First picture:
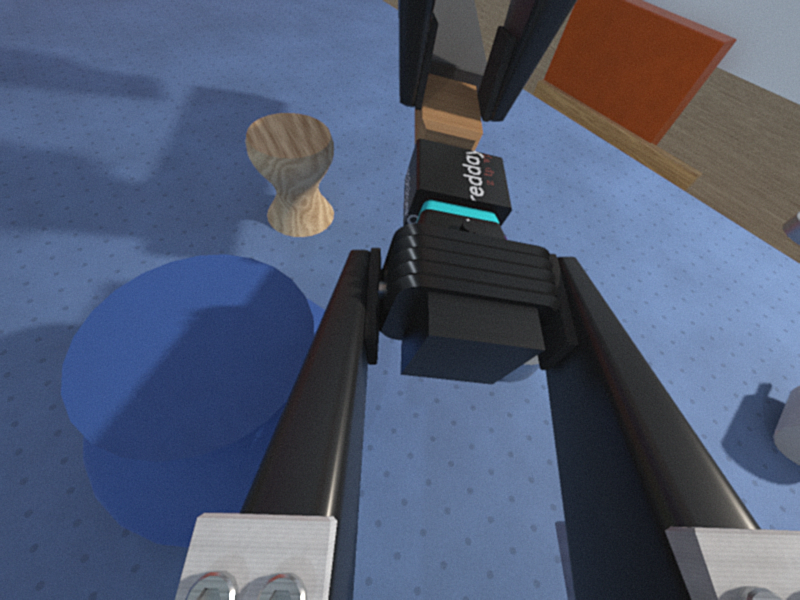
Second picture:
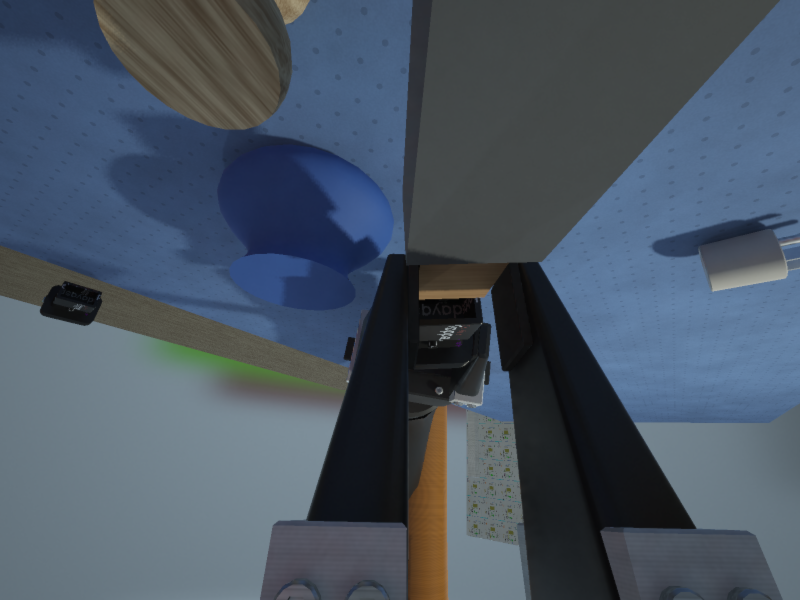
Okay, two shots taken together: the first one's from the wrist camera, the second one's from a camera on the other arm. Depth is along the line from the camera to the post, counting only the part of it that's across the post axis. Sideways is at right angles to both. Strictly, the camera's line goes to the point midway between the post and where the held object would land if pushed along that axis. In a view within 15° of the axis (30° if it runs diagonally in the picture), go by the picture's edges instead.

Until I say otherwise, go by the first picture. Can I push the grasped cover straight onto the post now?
Yes. It's lined up and straight, so push it straight on.
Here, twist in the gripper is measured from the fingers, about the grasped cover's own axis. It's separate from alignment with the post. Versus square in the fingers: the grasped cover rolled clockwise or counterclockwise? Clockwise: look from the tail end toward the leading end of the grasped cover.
Clockwise
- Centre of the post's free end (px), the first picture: (448, 143)
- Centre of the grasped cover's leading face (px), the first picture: (452, 169)
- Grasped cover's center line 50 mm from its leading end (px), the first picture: (461, 303)
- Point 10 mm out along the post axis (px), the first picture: (449, 162)
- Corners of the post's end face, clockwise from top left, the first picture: (426, 128), (475, 140), (468, 156), (421, 145)
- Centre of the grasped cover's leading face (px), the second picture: (441, 302)
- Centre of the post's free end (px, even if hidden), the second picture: (446, 285)
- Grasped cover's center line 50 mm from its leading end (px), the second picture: (427, 337)
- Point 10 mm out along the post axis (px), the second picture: (442, 296)
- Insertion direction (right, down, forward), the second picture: [0.03, -0.34, -0.94]
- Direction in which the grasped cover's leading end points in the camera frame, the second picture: [0.03, -0.34, -0.94]
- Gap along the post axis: 14.3 mm
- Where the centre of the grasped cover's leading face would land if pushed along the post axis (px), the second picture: (447, 286)
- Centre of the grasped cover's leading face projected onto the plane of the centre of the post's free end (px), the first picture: (449, 141)
